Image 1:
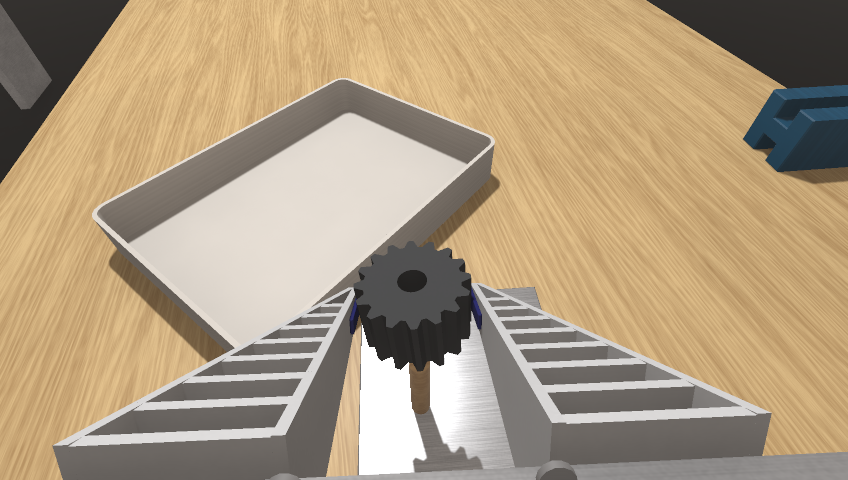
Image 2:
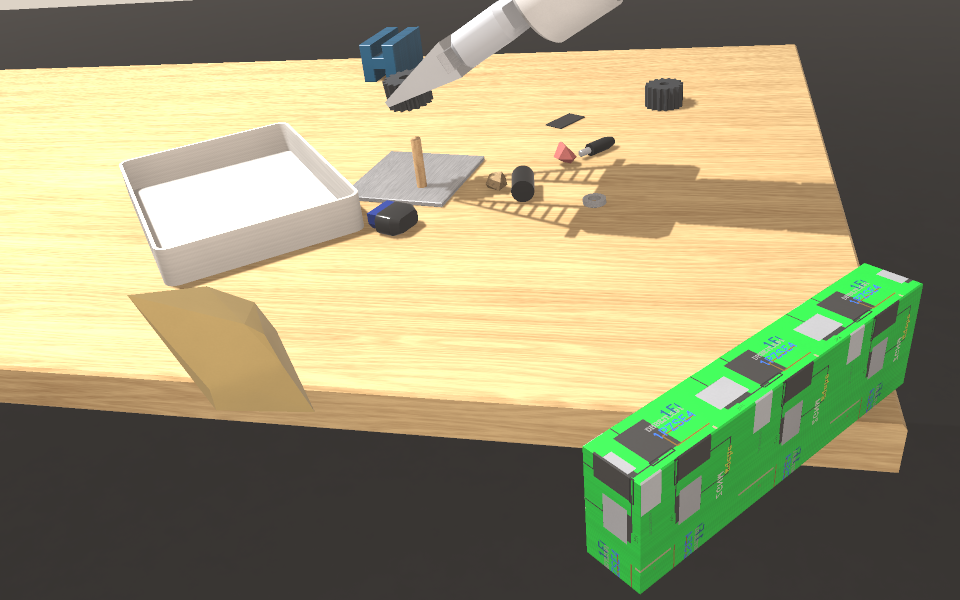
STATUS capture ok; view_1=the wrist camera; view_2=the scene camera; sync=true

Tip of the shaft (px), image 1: (419, 362)
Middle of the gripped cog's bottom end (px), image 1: (418, 323)
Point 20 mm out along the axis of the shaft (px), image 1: (418, 334)
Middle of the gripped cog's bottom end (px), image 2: (411, 103)
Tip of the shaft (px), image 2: (415, 138)
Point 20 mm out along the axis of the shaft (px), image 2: (411, 113)
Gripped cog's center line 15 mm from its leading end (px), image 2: (406, 84)
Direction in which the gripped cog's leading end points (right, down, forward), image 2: [0.20, 0.82, 0.53]
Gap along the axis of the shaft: 28.0 mm
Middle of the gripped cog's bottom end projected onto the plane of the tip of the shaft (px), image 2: (416, 138)
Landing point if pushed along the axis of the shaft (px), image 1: (419, 364)
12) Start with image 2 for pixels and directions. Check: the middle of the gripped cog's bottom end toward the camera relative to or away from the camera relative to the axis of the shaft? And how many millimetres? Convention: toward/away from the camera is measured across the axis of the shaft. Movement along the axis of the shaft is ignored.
0.4 mm toward
